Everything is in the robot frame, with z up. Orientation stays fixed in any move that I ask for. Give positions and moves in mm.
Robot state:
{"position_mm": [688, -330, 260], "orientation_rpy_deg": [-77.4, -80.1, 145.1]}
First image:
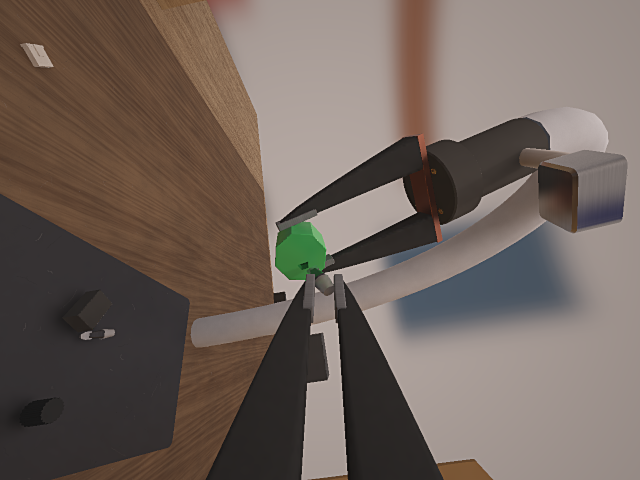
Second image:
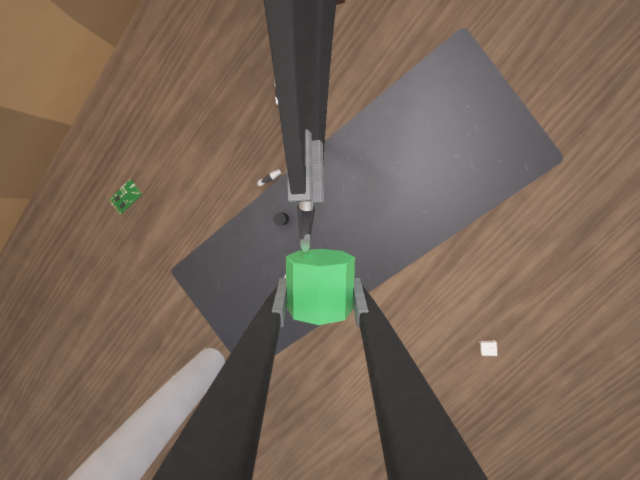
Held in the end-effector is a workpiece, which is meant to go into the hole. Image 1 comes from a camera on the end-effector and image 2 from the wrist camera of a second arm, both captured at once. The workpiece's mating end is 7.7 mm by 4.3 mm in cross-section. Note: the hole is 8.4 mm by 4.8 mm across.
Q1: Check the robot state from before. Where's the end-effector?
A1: [688, -330, 260]
